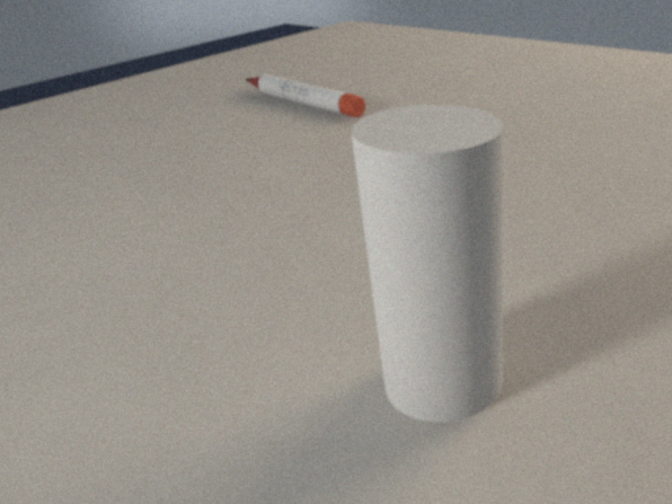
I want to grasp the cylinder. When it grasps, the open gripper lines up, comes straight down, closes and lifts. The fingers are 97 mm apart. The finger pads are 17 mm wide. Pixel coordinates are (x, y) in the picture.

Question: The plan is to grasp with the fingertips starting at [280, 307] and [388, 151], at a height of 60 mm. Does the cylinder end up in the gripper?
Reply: No.
